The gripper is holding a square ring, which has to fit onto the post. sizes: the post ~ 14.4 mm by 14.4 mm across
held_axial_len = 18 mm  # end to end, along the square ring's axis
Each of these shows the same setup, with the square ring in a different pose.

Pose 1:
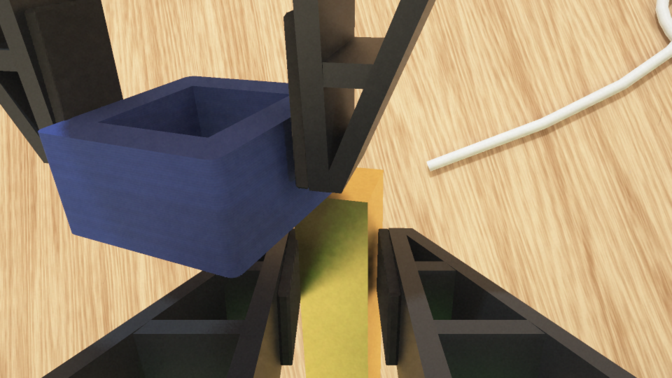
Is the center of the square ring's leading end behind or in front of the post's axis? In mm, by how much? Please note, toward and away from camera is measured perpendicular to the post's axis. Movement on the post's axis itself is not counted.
In front, 7.1 mm
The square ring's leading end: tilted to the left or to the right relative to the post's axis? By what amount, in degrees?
Right, 2°
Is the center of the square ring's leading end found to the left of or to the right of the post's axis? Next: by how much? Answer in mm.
Left, 22.8 mm
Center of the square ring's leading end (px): (217, 205)
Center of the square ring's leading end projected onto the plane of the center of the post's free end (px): (217, 209)

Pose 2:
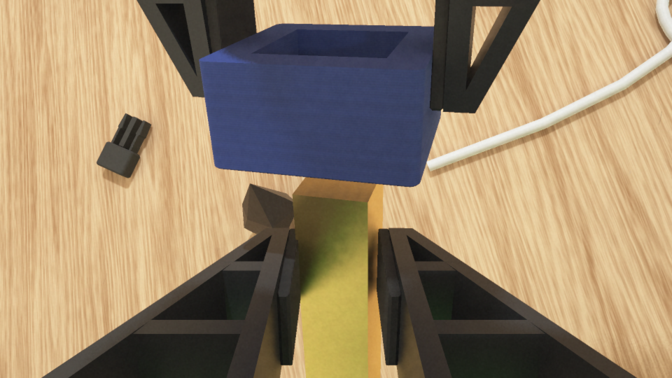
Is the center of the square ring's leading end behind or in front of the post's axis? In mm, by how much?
0.0 mm
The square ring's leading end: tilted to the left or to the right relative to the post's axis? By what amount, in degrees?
0°
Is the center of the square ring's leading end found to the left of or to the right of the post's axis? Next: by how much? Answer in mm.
0.0 mm
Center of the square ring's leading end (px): (338, 139)
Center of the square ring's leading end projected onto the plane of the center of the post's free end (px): (339, 181)

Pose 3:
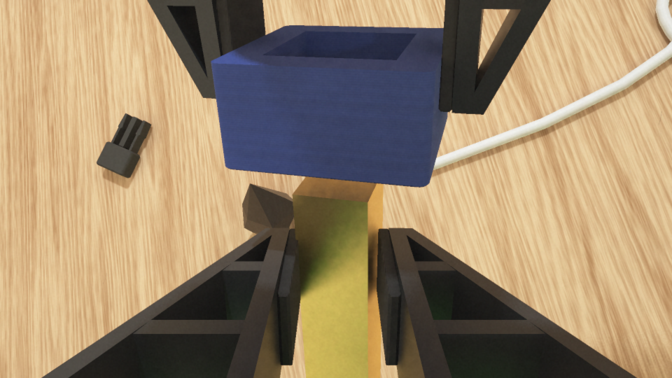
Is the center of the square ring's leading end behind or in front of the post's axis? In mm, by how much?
Behind, 0.8 mm
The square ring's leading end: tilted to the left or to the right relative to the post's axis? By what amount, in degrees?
0°
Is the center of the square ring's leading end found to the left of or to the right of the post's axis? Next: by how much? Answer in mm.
Right, 1.6 mm
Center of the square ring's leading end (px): (347, 140)
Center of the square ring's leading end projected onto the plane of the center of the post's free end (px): (347, 179)

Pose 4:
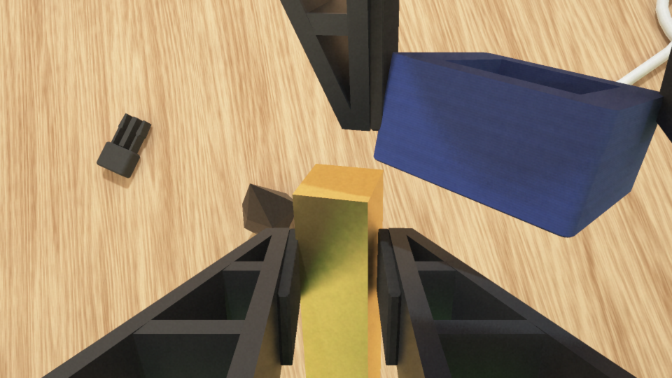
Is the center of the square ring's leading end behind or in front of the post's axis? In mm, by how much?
In front, 3.3 mm
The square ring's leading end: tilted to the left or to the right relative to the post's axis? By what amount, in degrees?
Left, 9°
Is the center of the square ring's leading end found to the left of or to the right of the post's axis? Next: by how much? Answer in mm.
Right, 30.0 mm
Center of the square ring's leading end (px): (504, 175)
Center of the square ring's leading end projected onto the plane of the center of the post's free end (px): (502, 196)

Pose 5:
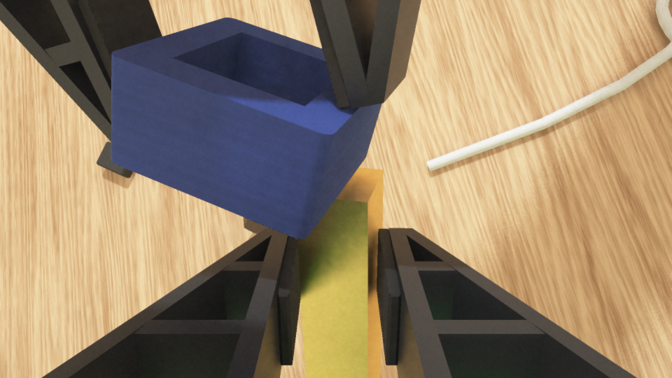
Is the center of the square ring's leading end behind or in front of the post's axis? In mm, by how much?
In front, 2.8 mm
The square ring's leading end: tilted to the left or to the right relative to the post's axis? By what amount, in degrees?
Left, 14°
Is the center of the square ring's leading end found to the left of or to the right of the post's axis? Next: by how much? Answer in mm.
Left, 15.8 mm
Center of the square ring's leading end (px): (253, 158)
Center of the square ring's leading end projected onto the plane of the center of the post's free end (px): (257, 193)

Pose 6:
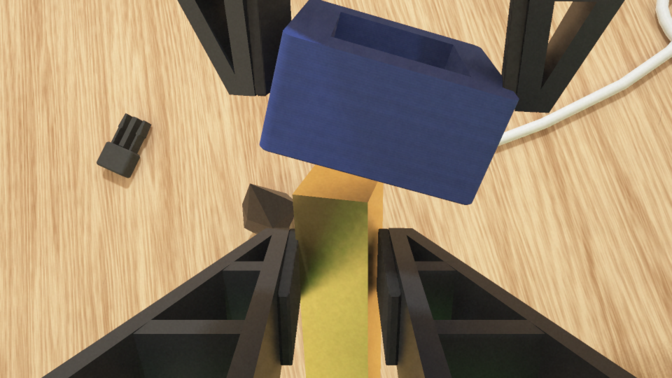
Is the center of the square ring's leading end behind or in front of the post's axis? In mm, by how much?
In front, 1.7 mm
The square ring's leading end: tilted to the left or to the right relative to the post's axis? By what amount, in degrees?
Left, 16°
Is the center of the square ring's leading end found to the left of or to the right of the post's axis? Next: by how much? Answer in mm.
Right, 5.6 mm
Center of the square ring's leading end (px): (368, 136)
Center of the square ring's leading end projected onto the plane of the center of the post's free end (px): (368, 184)

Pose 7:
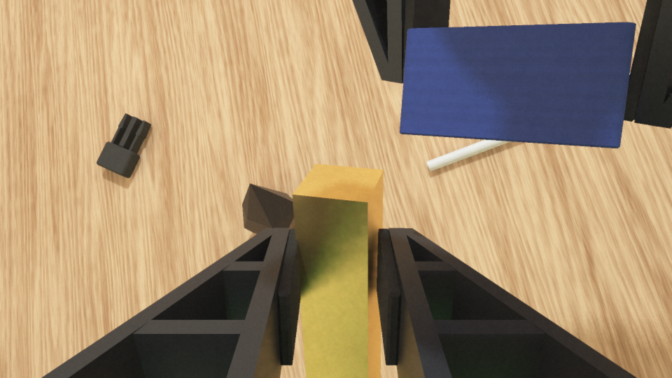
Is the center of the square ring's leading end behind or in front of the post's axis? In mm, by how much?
Behind, 6.5 mm
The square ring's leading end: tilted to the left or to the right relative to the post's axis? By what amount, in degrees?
Left, 2°
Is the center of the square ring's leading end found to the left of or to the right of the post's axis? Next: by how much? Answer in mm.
Right, 32.6 mm
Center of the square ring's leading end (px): (514, 141)
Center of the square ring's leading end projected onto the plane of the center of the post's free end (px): (510, 175)

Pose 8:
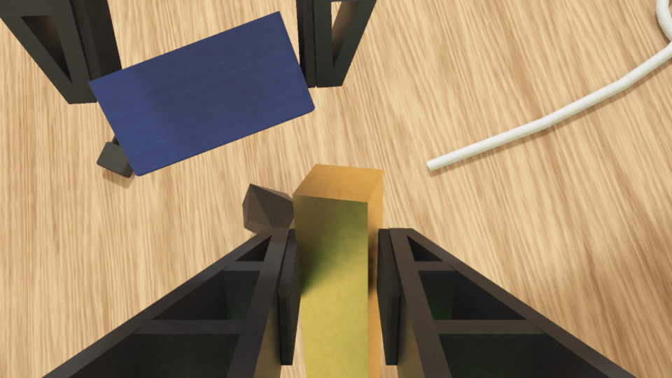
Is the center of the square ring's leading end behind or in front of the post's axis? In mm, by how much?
Behind, 14.8 mm
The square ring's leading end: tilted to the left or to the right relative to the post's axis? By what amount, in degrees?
Right, 17°
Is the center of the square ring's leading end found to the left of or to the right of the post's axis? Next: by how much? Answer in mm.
Left, 20.5 mm
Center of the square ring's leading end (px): (232, 126)
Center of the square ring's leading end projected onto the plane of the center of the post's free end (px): (236, 159)
